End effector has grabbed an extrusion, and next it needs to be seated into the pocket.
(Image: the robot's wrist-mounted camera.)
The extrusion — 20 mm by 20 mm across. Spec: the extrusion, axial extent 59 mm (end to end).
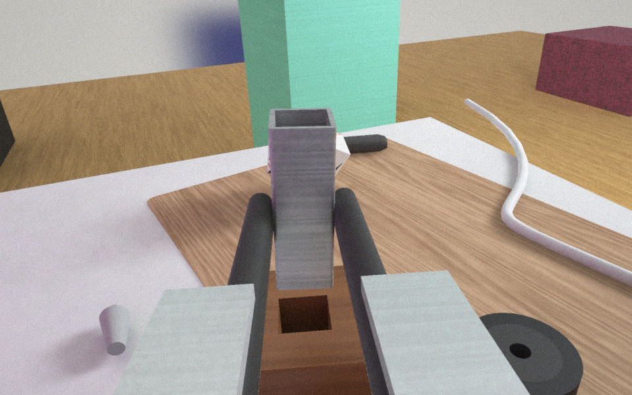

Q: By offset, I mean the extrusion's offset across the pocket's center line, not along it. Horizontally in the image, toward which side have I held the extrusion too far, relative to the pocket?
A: The right.

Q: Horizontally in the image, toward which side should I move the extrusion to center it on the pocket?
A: The left.

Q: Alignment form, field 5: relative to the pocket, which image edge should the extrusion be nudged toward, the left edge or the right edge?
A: Left edge

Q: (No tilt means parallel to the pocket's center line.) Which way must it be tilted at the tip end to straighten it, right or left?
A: right

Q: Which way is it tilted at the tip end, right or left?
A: left

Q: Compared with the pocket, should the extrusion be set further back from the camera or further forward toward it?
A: Further back

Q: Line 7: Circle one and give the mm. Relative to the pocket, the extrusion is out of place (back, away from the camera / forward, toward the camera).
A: Forward, toward the camera, 5.9 mm
